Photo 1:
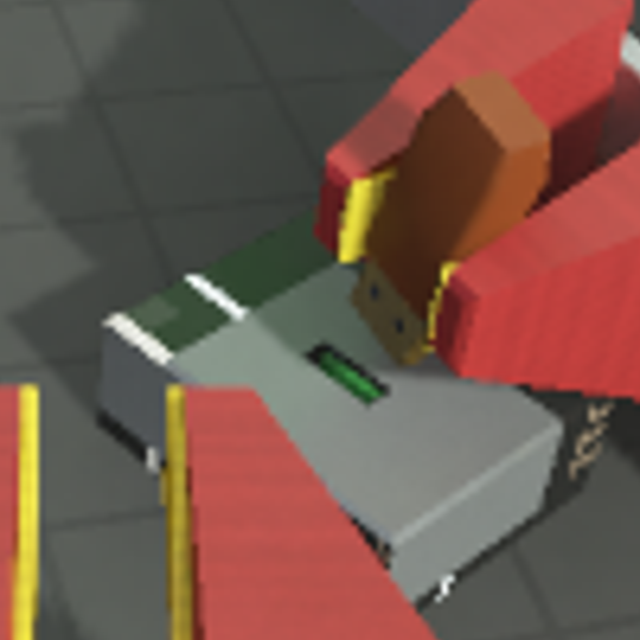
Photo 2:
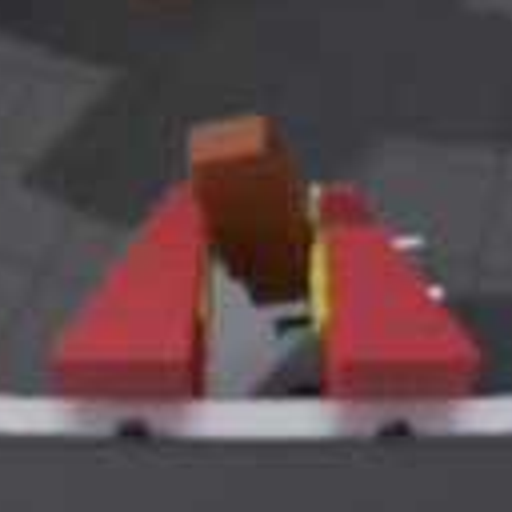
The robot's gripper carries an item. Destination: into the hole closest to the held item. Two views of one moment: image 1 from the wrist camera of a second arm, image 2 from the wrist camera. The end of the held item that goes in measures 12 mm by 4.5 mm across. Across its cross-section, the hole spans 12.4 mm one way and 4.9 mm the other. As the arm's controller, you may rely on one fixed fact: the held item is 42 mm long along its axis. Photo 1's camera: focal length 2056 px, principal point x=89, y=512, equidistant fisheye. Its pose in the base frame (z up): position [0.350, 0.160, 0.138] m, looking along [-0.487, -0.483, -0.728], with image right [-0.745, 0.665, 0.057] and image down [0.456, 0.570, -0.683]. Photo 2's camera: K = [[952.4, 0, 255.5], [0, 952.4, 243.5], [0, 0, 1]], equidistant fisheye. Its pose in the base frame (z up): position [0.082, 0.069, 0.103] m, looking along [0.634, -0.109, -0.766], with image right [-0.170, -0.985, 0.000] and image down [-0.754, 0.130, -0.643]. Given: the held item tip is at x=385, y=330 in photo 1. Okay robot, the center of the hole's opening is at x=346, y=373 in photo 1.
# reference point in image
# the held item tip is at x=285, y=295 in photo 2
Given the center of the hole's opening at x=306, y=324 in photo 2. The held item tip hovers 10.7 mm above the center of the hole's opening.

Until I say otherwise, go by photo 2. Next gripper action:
Swing the item's upper end 13 degrees right and 4 degrees farther from the camera, pivoting on its tip. Twist it 10 degrees counterclockwise, as seen from its upper end. Move the item 0.0043 m right and 0.0014 m farther from the camera. Then slide it straight in.

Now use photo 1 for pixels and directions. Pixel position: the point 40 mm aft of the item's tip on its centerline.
x=498, y=120

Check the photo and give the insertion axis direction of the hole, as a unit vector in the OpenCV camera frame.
[-0.06, 0.68, 0.73]

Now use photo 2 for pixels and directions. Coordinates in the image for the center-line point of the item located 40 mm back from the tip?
x=229, y=146

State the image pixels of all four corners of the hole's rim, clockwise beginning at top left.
x=272, y=318, x=335, y=309, x=341, y=329, x=277, y=339

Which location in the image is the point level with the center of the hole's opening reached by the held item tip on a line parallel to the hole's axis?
x=283, y=329

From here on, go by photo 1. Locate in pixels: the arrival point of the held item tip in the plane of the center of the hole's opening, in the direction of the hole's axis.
x=373, y=390

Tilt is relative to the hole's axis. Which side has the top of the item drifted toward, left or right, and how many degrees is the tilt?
Right, 11°

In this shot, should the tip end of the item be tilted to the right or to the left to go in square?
It should be tilted to the right.
